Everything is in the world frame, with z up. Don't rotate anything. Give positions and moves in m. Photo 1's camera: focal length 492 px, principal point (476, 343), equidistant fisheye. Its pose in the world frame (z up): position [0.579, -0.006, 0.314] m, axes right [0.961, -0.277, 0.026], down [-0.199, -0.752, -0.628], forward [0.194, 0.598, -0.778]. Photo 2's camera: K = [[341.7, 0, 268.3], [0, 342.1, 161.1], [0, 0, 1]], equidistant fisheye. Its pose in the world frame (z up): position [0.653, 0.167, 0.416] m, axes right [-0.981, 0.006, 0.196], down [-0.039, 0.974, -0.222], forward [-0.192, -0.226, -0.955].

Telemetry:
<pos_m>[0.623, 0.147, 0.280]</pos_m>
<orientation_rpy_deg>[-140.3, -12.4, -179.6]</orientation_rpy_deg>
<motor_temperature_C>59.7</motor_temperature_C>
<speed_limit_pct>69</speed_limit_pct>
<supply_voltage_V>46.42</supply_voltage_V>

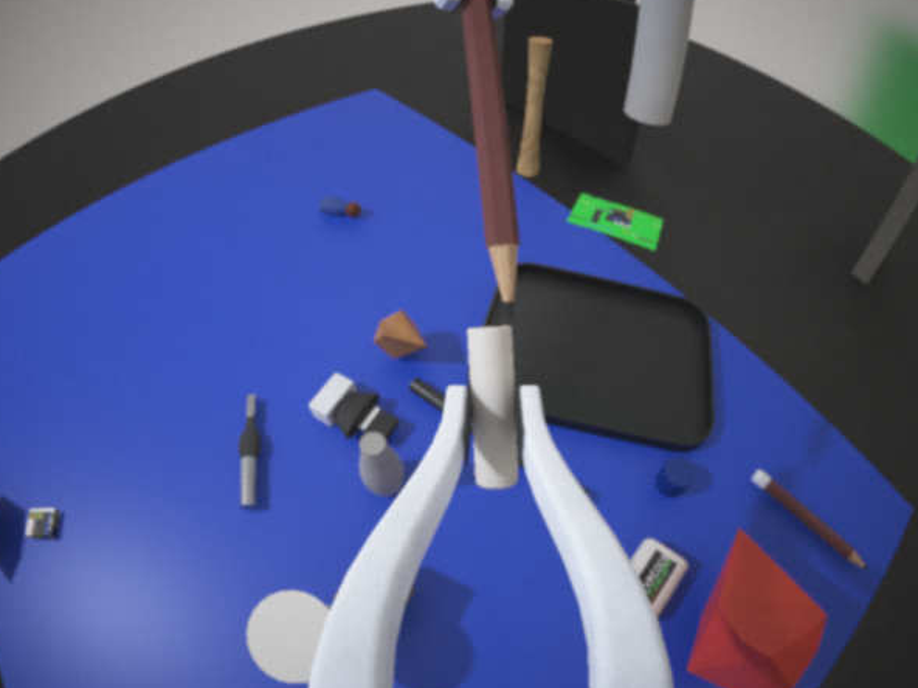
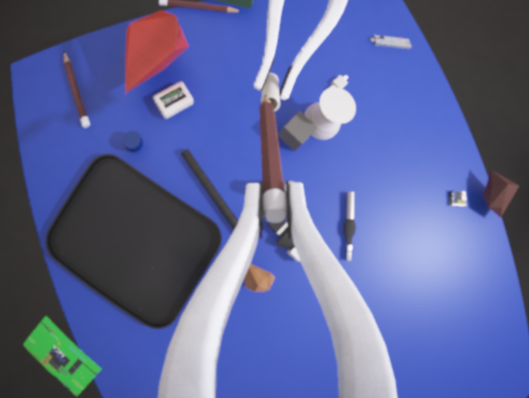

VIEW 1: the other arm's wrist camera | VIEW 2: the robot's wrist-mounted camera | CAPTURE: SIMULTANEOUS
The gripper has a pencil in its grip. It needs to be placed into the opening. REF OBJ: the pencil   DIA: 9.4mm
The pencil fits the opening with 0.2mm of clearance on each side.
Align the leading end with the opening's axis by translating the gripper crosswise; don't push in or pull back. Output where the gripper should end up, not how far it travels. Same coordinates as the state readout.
[0.619, 0.152, 0.275]
